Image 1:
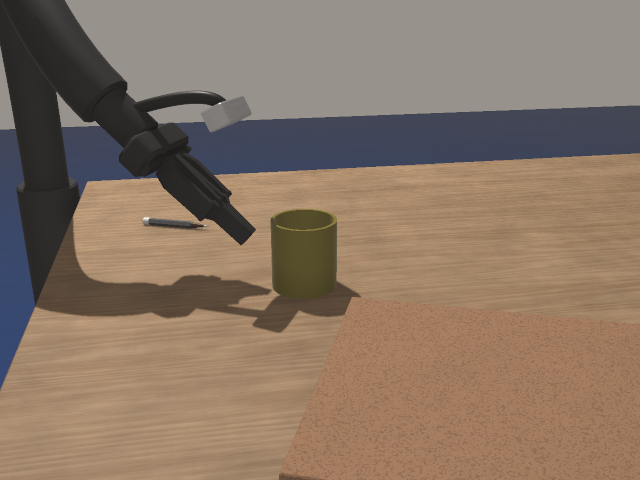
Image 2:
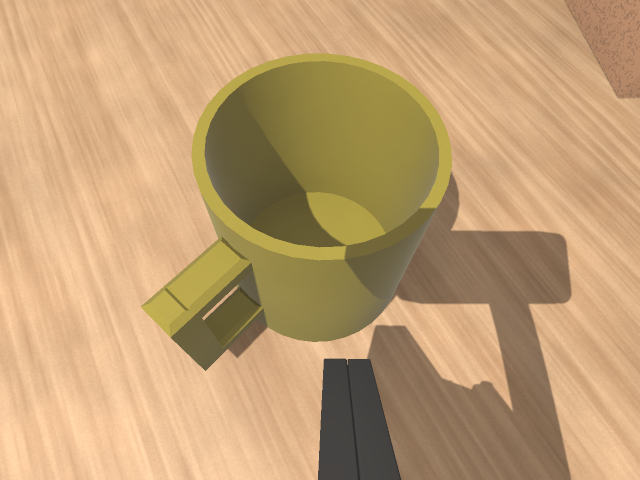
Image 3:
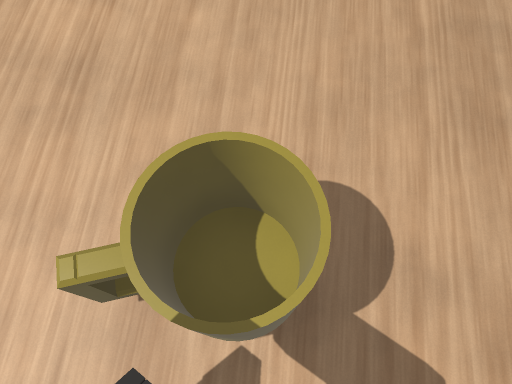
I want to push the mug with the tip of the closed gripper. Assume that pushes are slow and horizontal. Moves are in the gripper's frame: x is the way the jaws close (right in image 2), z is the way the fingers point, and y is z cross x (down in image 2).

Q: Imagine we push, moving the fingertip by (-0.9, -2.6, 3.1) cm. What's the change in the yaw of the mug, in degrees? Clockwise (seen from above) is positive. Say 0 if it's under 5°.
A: 0

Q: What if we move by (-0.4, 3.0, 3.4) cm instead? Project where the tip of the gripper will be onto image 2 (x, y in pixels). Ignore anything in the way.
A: (324, 392)

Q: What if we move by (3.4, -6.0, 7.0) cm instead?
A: (434, 125)

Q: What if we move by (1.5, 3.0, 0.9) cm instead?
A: (387, 449)

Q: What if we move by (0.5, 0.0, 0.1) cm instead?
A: (362, 389)

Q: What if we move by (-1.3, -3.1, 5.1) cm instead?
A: (303, 217)

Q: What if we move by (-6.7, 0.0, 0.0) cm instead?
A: (90, 388)
